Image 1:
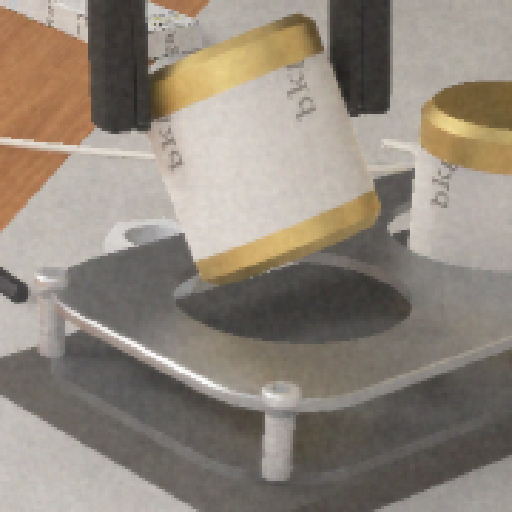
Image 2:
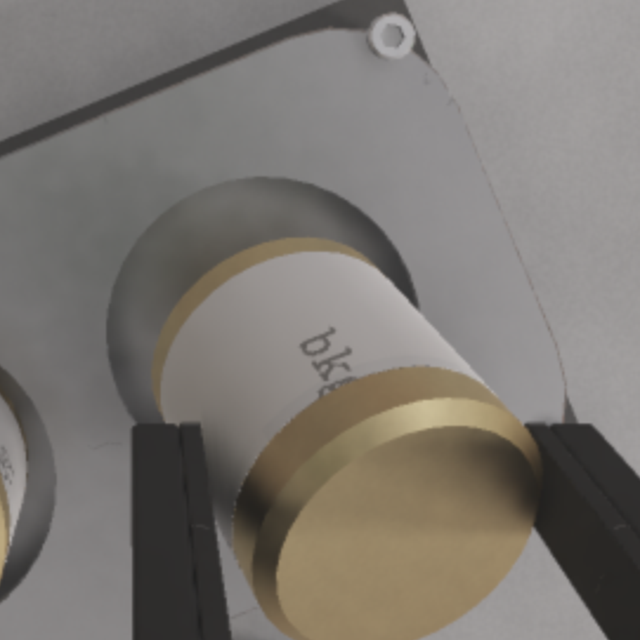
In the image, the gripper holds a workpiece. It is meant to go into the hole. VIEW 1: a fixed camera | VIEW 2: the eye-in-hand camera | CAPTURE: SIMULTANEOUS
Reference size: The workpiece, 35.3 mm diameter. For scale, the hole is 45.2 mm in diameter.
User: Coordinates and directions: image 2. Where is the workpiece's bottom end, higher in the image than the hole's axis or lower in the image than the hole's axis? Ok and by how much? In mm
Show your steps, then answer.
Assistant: Leading end at (270, 343), hole at (263, 333)
Gap along the axis ≈ 7.9 mm
Pushed straight in, it lands at (263, 334)
Its miss has a component of 0.3 px toward the bottom of the picture
Scale that way ≈ 6.95 px/mm
Offset = 0.3 / 6.95 = 0.0 mm
Final answer: 0.0 mm
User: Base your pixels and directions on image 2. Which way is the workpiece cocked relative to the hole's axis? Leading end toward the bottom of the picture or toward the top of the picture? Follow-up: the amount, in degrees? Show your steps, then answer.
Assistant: Leading end at (270, 343)
30 mm back along its center line: (371, 487)
If it were straight, that would be at (302, 389)
The difference has a component of 106.4 px toward the bottom of the picture
At about 8.76 px/mm, that's 106.4 / 8.76 = 12.1 mm
Its rear end leans asin(12.1 / 30) = 24° that way, so its leading end points toward the top of the picture
Final answer: Up, 24°
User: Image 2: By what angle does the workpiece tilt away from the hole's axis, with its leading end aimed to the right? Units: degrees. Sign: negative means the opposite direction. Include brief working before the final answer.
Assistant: Leading end at (270, 343)
30 mm back along its center line: (371, 487)
If it were straight, that would be at (302, 389)
The difference has a component of 75.1 px to the right
At about 8.84 px/mm, that's 75.1 / 8.84 = 8.5 mm
Its rear end leans asin(8.5 / 30) = 16° that way, so its leading end points to the left
Final answer: -16
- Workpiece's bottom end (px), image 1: (295, 254)
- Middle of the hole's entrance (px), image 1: (292, 294)
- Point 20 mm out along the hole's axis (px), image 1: (299, 190)
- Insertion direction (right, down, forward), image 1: [-0.02, 0.84, 0.55]
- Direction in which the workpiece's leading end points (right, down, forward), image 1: [0.37, 0.90, 0.22]
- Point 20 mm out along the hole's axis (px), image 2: (281, 359)
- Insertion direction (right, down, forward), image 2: [0.00, -0.02, 1.00]
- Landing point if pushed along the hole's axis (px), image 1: (292, 294)
